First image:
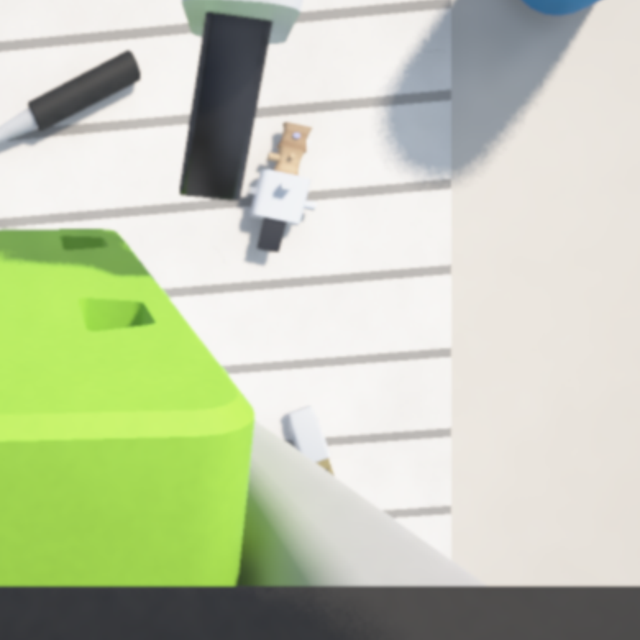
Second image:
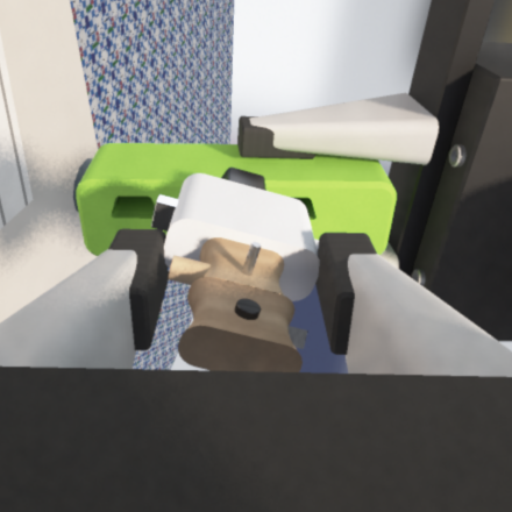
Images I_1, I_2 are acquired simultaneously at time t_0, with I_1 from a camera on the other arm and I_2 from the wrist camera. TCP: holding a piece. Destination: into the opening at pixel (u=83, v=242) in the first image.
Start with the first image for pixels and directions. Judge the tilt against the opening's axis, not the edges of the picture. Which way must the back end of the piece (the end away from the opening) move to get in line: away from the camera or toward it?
Toward it

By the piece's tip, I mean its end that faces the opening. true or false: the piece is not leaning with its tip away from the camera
true

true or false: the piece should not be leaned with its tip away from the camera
false

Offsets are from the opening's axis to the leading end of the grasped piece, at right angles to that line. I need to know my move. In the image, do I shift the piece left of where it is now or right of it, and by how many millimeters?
Left of it, 13.6 mm

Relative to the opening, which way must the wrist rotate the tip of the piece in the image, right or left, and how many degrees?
Right, 6 degrees

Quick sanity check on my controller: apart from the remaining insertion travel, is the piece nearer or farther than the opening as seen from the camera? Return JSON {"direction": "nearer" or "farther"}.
{"direction": "nearer"}
